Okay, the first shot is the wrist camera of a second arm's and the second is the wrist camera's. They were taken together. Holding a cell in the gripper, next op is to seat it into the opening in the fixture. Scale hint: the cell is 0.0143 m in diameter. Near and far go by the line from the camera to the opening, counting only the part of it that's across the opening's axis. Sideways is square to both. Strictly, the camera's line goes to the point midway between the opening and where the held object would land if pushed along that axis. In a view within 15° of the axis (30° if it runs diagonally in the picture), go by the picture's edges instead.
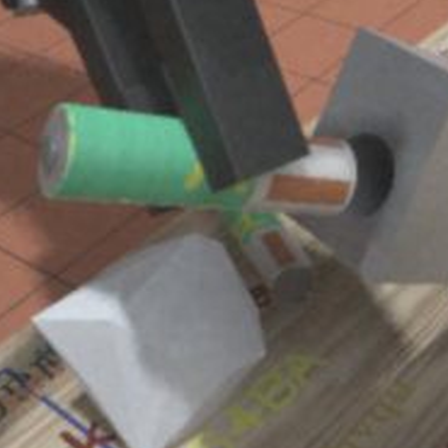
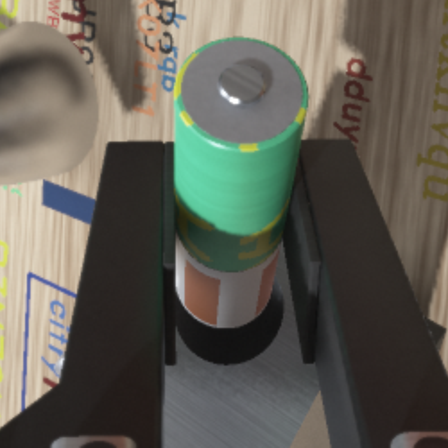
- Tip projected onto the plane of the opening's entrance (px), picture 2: (230, 297)
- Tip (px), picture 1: (335, 178)
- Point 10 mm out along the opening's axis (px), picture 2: (217, 279)
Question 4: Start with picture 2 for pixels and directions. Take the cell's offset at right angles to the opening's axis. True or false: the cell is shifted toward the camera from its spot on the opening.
False
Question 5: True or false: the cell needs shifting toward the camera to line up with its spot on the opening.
True
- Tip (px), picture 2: (223, 279)
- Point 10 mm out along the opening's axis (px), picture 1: (325, 169)
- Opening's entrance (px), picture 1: (362, 175)
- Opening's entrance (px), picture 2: (228, 306)
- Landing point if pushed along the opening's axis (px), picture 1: (360, 181)
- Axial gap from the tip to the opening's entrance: 6.9 mm
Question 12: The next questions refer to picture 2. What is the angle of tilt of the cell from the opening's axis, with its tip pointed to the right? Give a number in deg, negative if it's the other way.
-10
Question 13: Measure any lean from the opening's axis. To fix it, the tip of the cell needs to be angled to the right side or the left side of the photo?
It needs to be angled to the right side.
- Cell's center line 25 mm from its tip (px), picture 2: (231, 199)
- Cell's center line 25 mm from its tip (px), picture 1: (211, 165)
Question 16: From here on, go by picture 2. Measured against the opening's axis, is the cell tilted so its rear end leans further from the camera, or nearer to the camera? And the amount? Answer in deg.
4° nearer
